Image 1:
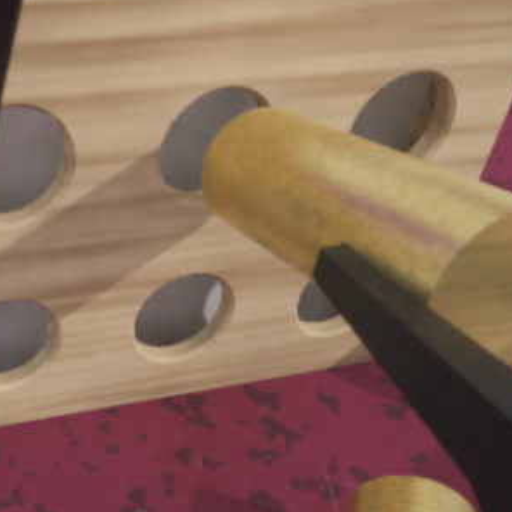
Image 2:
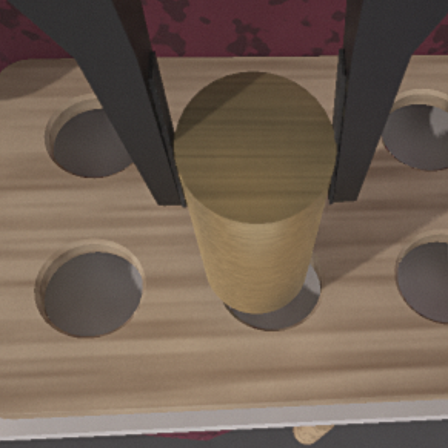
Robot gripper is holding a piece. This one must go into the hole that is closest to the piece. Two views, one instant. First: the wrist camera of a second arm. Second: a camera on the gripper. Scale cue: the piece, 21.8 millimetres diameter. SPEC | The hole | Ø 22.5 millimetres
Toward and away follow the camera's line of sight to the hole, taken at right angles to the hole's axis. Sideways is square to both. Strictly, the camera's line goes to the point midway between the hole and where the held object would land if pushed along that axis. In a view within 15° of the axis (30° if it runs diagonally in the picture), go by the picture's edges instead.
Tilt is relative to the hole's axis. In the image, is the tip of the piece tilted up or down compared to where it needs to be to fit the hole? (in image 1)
down
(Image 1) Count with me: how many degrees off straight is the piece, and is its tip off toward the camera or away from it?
7 degrees, away from the camera.
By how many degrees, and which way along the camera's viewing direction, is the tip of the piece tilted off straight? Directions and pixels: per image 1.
7° away from the camera
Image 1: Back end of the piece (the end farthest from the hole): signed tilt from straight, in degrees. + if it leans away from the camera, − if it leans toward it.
-7°
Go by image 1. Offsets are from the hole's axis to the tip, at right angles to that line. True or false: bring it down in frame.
True
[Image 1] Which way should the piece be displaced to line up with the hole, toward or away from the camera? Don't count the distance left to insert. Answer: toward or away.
toward
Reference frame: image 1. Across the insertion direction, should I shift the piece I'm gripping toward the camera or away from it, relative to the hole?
I should shift it toward the camera.
